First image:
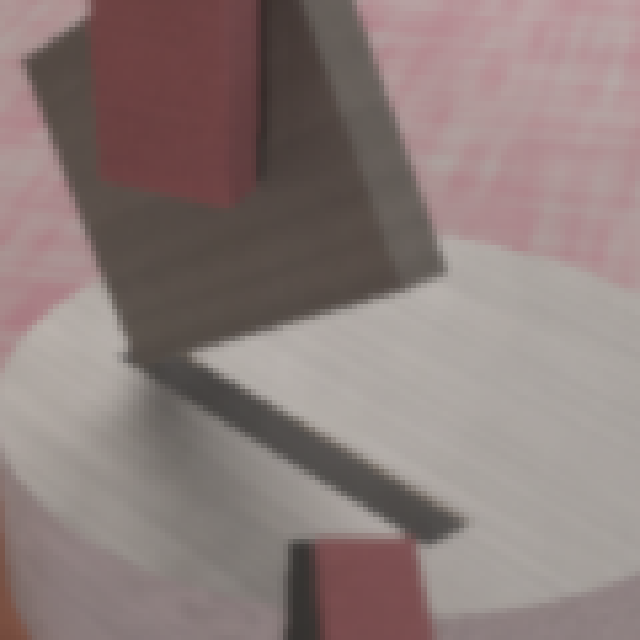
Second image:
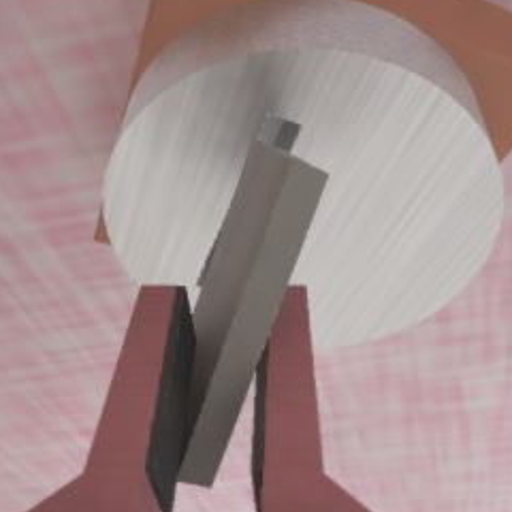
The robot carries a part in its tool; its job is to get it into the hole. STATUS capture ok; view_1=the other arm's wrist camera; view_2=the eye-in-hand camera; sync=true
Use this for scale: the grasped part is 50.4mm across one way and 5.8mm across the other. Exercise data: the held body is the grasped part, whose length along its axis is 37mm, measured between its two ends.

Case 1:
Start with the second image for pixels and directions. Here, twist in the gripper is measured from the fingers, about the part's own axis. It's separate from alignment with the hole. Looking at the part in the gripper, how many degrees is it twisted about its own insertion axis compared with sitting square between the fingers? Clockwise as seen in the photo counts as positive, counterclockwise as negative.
21°

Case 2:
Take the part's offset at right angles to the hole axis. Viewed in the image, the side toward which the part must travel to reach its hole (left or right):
Right

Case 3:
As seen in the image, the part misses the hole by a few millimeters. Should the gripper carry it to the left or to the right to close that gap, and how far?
To the right, 2.5 mm

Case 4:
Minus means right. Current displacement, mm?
2.5 mm

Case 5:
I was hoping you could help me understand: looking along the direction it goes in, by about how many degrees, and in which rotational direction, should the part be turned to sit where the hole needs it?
2° counterclockwise

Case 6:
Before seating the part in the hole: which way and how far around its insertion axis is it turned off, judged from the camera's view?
clockwise 2°

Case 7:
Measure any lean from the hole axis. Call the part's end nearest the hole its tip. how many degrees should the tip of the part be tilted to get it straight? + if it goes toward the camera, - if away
+32°

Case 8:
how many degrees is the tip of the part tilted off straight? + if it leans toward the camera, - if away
-32°

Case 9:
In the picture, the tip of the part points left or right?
left
